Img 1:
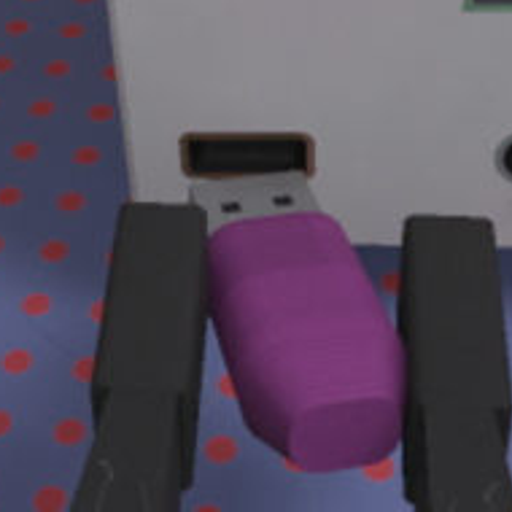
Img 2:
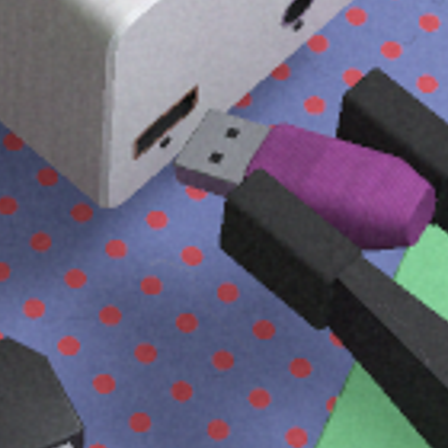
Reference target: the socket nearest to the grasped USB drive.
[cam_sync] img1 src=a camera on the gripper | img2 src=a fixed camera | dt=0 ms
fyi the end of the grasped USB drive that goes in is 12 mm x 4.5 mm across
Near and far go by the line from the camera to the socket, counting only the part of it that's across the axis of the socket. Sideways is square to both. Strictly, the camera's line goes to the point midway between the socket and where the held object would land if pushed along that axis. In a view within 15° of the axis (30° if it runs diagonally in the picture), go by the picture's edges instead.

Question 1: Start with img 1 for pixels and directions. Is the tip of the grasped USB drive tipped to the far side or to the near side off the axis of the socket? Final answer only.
far side
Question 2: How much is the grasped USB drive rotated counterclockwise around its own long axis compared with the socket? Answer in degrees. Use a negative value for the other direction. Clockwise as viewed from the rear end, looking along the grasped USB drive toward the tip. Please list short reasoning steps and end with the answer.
Across its tip, its midline runs from (188, 202) to (302, 188)
Matched to the socket, that would run from (188, 204) to (302, 185)
So it's rolled about 3° clockwise
So: -3
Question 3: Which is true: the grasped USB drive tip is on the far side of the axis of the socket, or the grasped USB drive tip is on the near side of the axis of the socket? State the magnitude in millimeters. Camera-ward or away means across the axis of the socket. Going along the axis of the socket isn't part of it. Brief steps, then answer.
Img 1: tip at (245, 195), socket at (247, 156)
Img 2: tip at (192, 145), socket at (165, 122)
Let g be the gap along the axis, d the offset away from img 1's camera, and s the offset to the right in img 1
s ≈ 0.1 mm
In img 1 it looks 3.9 mm out along the axis: 0.7 g + 0.72 d = 3.9
In img 2 it looks 5.2 mm out along the axis: 0.94 g + 0.29 d + 0.18 s = 5.2
Solving: g = 5.5 mm, d = 0.1 mm
So: far side, 0.1 mm
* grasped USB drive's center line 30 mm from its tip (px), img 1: (320, 374)
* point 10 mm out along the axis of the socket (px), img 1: (242, 226)
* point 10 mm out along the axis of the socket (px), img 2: (214, 163)
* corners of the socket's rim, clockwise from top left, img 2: (137, 139), (195, 88), (193, 106), (136, 157)
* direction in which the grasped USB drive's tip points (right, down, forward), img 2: [-0.84, -0.21, 0.50]
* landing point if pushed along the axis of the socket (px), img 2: (166, 123)
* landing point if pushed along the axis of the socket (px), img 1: (248, 157)
